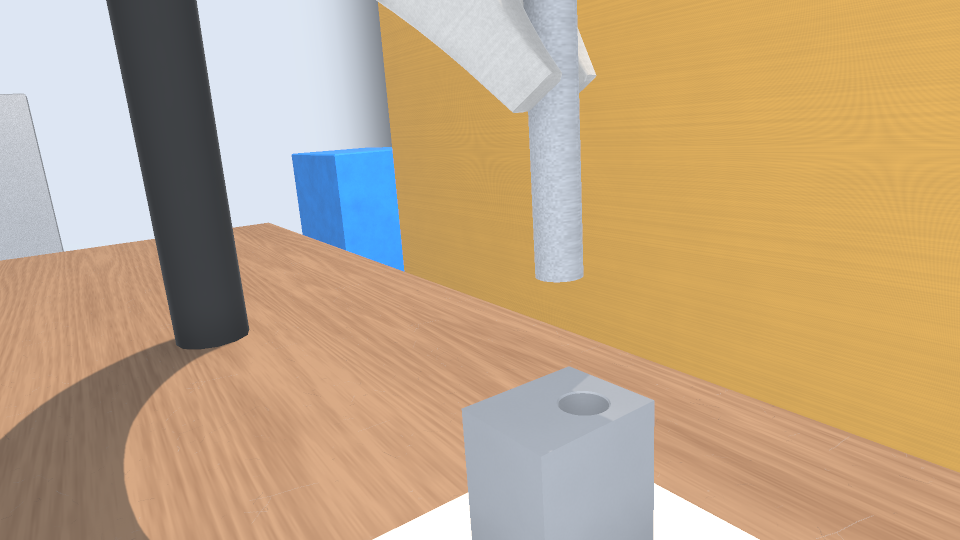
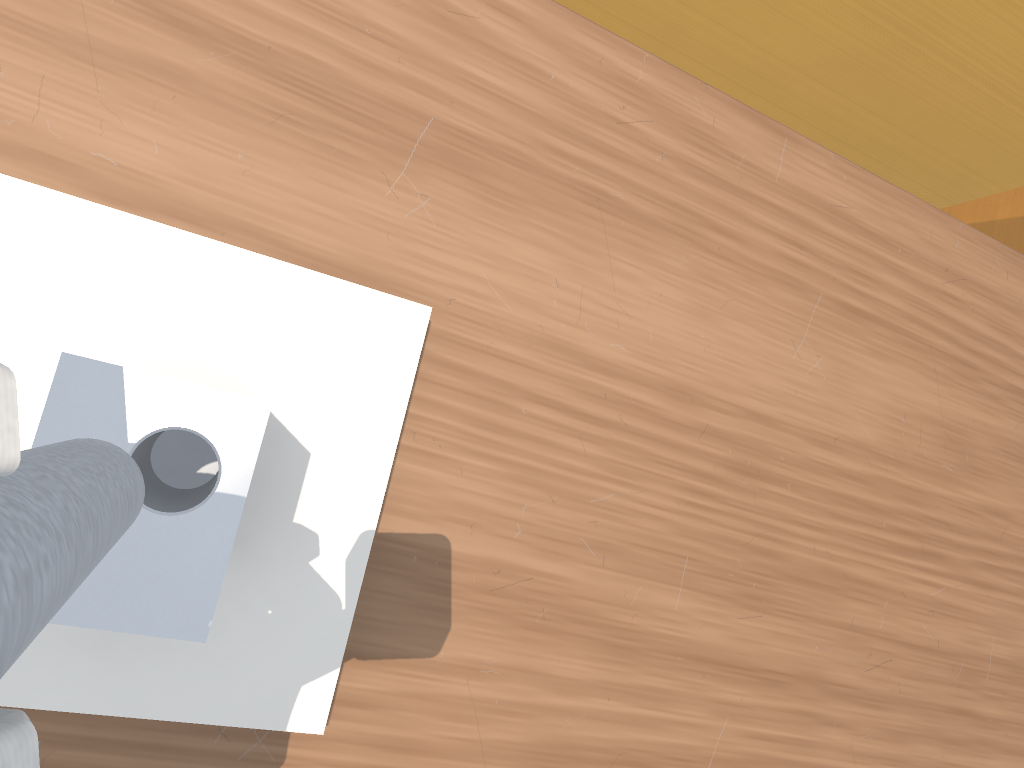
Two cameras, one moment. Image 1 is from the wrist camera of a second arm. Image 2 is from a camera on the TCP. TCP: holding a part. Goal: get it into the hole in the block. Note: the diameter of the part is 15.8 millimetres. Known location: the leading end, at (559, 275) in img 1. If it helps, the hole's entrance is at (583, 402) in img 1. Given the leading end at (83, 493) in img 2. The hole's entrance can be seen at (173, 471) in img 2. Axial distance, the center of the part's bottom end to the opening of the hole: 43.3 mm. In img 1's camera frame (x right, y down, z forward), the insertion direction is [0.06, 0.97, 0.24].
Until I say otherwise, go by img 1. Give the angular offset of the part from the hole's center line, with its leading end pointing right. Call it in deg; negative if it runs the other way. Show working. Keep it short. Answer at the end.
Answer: Leading end at (559, 275)
50 mm back along its center line: (554, 120)
If it were straight, that would be at (554, 120)
The difference has a component of 0.0 px left
At about 3.24 px/mm, that's 0.0 / 3.24 = 0.0 mm
Its rear end leans asin(0.0 / 50) = 0° that way
Final answer: 0
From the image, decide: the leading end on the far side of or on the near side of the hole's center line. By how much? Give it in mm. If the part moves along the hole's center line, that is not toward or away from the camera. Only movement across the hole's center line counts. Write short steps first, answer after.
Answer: Leading end at (559, 275), hole at (583, 402)
Gap along the axis ≈ 43.3 mm
Pushed straight in, it lands at (563, 395)
Its miss has a component of 7.1 px to the far side
Scale that way ≈ 1.32 px/mm
Offset = 7.1 / 1.32 = 5.4 mm
Final answer: Far side, 5.4 mm
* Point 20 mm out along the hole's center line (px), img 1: (582, 347)
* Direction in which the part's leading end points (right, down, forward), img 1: [0.06, 0.97, 0.24]
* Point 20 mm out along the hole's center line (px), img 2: (164, 481)
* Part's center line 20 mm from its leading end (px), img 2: (49, 513)
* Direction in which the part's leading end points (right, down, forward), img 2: [-0.36, 0.03, 0.93]
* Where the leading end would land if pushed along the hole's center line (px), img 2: (126, 467)
